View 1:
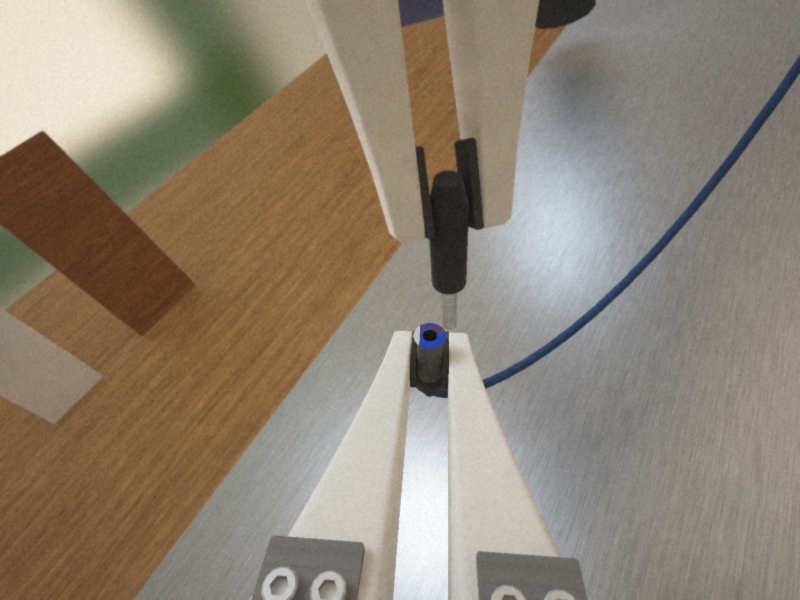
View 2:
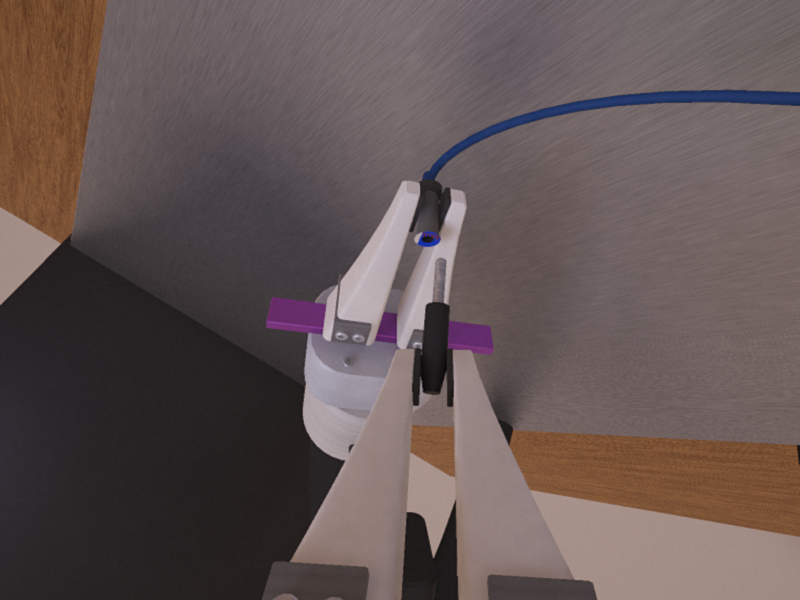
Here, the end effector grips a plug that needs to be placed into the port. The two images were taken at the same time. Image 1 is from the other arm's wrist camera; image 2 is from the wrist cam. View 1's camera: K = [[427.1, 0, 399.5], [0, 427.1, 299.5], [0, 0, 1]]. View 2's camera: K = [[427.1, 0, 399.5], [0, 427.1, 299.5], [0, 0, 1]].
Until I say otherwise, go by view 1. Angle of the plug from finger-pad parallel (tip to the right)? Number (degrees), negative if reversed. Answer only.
4
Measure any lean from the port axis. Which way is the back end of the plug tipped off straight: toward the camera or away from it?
The back end is tipped toward the camera.
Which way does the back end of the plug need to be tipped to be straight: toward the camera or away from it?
The back end needs to be tipped away from the camera.
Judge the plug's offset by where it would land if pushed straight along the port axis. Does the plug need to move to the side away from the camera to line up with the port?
Yes
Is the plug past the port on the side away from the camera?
No
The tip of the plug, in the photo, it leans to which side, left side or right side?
right
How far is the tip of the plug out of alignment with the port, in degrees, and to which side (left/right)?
2 degrees, right
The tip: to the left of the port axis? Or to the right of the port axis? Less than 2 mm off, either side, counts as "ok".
right
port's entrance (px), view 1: (429, 335)
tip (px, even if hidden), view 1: (449, 324)
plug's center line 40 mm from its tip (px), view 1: (448, 208)
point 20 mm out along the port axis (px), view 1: (430, 285)
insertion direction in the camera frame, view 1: [0.05, 0.69, 0.73]
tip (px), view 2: (441, 259)
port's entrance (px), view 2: (427, 239)
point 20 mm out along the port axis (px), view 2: (426, 289)
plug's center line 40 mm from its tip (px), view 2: (433, 371)
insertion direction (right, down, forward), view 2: [0.04, -0.89, 0.45]
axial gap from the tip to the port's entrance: 7 mm
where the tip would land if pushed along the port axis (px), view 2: (441, 243)
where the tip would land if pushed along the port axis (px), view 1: (448, 339)
